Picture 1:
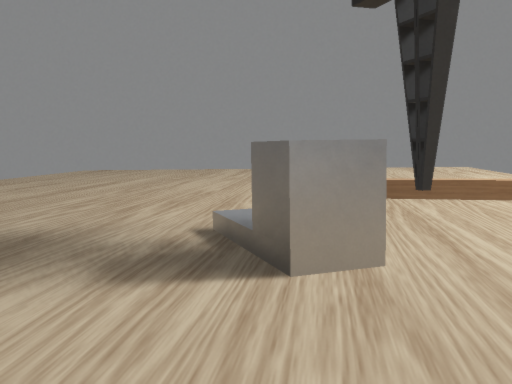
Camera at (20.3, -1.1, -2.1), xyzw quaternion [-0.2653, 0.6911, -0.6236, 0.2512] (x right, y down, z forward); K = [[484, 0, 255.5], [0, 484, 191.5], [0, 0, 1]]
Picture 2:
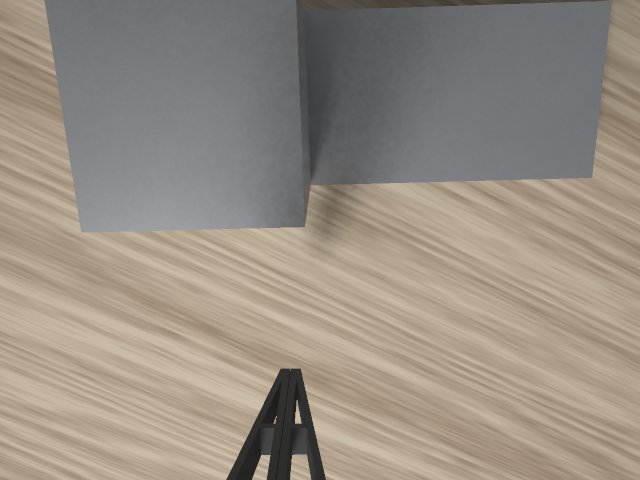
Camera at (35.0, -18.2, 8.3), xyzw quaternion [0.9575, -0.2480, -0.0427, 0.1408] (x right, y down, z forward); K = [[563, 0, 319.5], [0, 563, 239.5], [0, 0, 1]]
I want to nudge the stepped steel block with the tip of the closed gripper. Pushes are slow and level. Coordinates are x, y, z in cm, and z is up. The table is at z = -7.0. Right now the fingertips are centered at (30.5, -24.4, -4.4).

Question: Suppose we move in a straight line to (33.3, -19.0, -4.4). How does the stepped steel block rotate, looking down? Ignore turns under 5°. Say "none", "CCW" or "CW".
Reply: none
